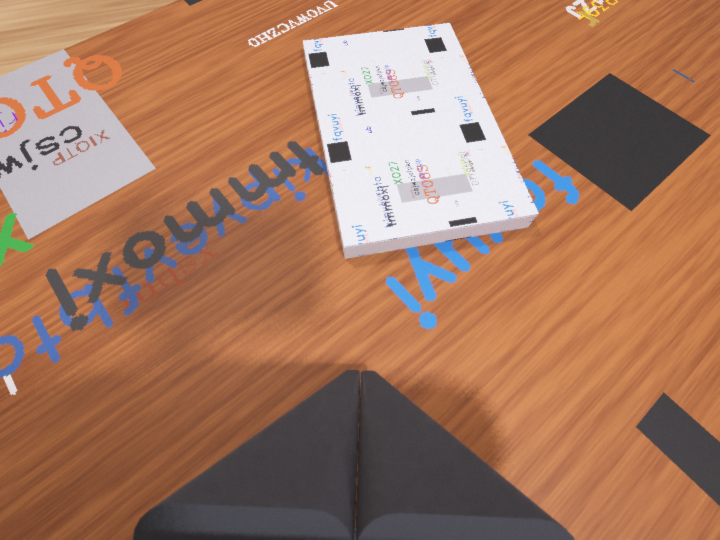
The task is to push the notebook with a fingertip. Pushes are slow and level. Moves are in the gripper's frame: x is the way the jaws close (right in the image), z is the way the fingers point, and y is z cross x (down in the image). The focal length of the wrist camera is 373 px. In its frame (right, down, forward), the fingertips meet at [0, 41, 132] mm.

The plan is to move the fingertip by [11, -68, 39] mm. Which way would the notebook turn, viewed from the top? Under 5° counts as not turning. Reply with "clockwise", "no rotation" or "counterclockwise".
no rotation

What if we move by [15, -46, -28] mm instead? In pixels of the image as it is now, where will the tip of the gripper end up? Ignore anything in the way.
[420, 263]
